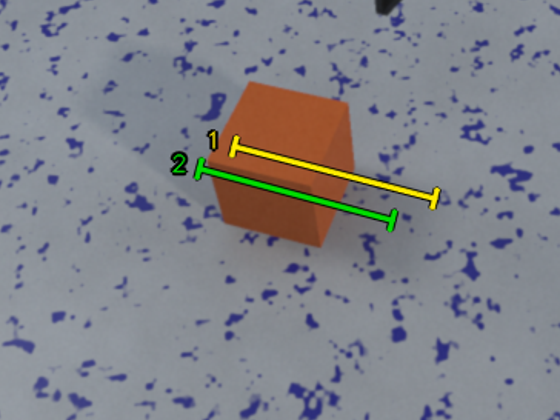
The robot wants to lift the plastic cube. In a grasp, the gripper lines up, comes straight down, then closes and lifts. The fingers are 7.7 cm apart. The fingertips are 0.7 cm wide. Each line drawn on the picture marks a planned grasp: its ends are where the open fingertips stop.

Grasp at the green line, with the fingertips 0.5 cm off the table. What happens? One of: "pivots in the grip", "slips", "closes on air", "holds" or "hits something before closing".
holds
